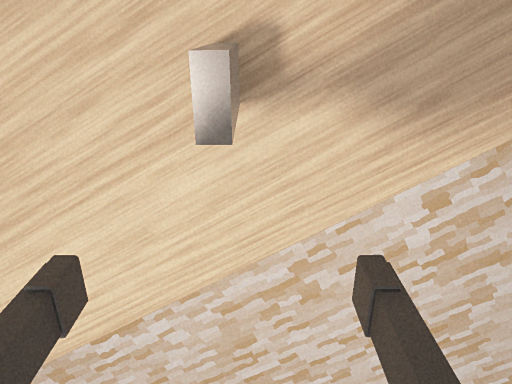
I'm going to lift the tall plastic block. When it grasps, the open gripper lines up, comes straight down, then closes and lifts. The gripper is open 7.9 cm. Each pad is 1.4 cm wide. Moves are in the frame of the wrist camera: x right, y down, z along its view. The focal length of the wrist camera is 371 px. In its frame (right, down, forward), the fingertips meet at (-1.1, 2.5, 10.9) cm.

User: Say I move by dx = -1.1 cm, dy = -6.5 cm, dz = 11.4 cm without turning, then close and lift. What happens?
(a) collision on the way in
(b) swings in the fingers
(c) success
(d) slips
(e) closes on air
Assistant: c
